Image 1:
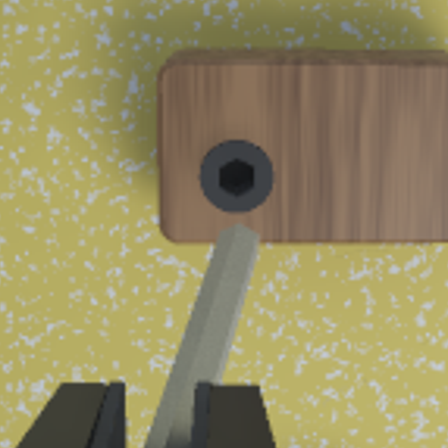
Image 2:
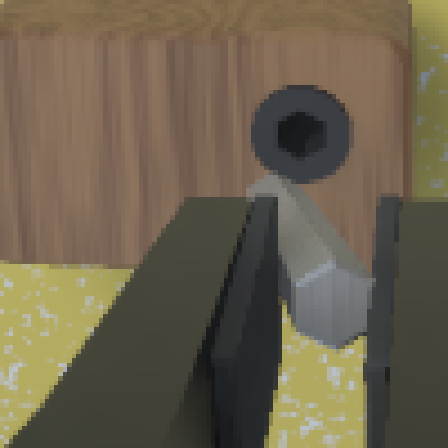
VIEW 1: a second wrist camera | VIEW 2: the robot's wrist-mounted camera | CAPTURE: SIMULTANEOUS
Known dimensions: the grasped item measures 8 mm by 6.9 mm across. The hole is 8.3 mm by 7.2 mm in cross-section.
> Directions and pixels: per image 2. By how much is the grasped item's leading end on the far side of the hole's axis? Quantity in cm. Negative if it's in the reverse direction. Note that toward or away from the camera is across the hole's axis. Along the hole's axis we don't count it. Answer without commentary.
-0.4

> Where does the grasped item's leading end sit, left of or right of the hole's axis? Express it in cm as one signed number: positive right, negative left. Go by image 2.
-0.2

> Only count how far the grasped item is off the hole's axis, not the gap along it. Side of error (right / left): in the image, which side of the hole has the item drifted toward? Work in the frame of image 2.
Left

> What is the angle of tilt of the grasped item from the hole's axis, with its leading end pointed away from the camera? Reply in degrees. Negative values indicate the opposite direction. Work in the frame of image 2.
19

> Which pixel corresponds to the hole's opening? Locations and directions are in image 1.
(236, 177)

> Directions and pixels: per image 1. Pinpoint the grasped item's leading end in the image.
(239, 240)

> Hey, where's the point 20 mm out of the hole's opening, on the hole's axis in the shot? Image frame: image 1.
(237, 197)

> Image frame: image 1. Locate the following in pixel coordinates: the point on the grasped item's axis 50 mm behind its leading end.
(182, 419)

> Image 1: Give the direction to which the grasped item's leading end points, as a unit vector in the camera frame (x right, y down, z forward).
[0.17, -0.46, 0.87]

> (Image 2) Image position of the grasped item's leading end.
(274, 200)

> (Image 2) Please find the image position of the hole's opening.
(301, 136)

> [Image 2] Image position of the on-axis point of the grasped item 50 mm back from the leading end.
(307, 256)

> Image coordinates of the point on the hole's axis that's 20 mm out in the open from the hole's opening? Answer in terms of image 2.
(289, 185)

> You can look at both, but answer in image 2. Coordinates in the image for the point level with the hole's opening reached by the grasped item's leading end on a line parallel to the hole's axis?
(297, 109)

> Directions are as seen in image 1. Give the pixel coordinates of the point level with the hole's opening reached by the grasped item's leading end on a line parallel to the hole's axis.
(238, 197)
